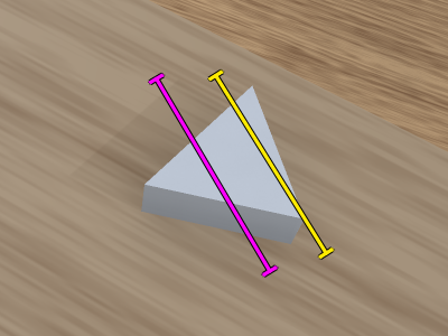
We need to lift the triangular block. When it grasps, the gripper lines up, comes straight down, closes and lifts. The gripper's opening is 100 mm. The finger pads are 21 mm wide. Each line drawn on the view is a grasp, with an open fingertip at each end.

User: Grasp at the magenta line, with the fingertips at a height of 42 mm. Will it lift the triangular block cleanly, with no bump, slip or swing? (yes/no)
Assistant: no
